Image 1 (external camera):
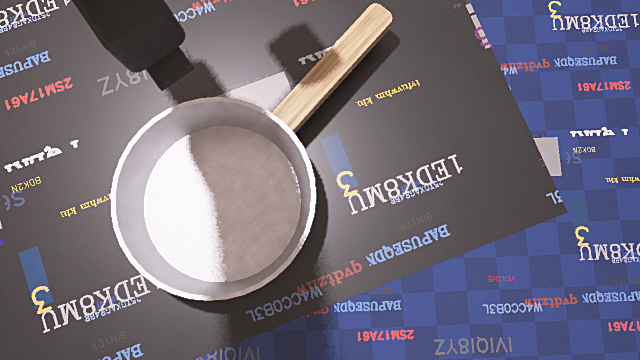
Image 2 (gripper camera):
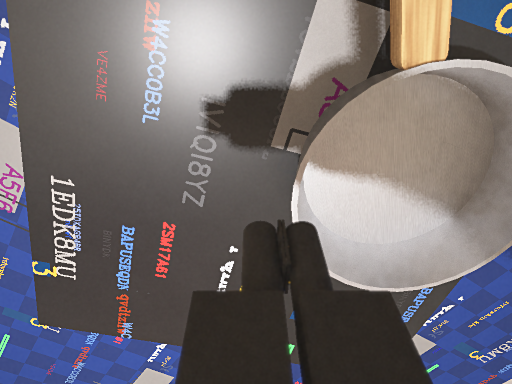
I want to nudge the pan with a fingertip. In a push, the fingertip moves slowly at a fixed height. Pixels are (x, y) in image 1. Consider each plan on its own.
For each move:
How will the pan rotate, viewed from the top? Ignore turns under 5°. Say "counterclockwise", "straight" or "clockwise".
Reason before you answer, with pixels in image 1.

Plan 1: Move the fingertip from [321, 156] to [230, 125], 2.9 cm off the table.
Center of mass: [227, 191]
Looking along the push, its line passes 5.0 cm right of the center of mass.
Pushing on the right turns it counterclockwise.
Answer: counterclockwise

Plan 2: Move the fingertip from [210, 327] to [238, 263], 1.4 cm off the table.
Center of mass: [227, 191]
Looking along the push, its line passes 3.1 cm right of the center of mass.
Pushing on the right turns it counterclockwise.
Answer: counterclockwise
